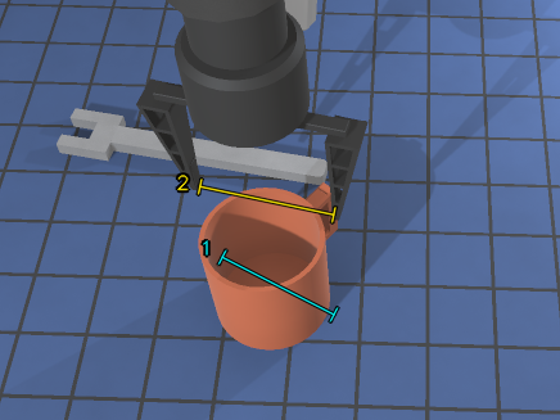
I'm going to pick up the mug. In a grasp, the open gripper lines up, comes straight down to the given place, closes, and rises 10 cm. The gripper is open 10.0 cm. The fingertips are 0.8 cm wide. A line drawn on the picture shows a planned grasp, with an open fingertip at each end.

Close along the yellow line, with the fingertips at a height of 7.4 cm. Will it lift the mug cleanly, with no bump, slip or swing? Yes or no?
No
